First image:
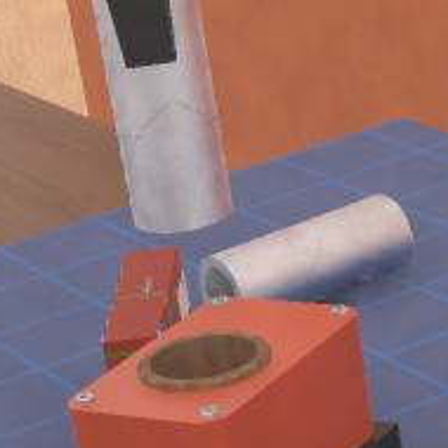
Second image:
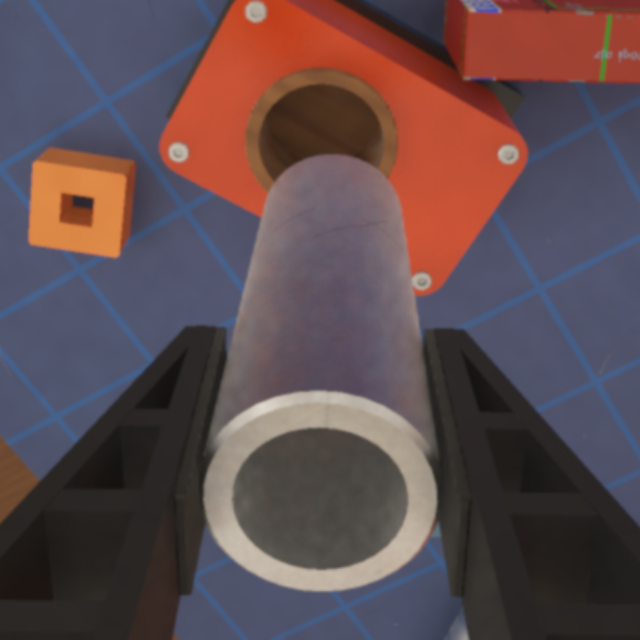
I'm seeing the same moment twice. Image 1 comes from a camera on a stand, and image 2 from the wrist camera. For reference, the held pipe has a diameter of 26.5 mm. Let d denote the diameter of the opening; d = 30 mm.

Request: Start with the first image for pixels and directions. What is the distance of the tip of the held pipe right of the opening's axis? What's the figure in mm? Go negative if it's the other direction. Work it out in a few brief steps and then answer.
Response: Leading end at (183, 215), opening at (203, 356)
Gap along the axis ≈ 39.1 mm
Pushed straight in, it lands at (207, 351)
Its miss has a component of 5.1 px right
Scale that way ≈ 3.69 px/mm
Offset = 5.1 / 3.69 = 1.4 mm
Final answer: 1.4
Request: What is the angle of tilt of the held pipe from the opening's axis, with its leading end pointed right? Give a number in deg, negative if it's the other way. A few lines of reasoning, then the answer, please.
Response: Leading end at (183, 215)
30 mm back along its center line: (164, 105)
If it were straight, that would be at (164, 105)
The difference has a component of 0.0 px left
At about 3.87 px/mm, that's 0.0 / 3.87 = 0.0 mm
Its rear end leans asin(0.0 / 30) = 0° that way
Final answer: 0
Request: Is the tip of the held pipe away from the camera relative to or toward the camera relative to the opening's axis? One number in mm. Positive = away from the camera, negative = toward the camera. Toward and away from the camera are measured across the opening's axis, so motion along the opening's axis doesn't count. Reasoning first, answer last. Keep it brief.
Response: The first image: leading end at (183, 215), opening at (203, 356)
The second image: leading end at (332, 219), opening at (321, 144)
Let g be the gap along the axis, d the offset away from the first image's camera, and s the offset to the right in the first image
s ≈ 1.4 mm
In the first image it looks 37.6 mm out along the axis: 0.93 g + 0.37 d = 37.6
In the second image it looks 3.5 mm across the axis (right is positive): 0.98 d + 0.2 s = 3.5
Solving: g = 39.1 mm, d = 3.3 mm
Final answer: 3.3
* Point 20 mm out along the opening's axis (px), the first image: (191, 287)
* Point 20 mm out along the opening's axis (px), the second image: (318, 176)
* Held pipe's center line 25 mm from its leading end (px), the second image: (329, 285)
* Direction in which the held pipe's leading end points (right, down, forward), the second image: [0.01, -0.30, 0.95]
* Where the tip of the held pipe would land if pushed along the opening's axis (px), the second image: (335, 148)
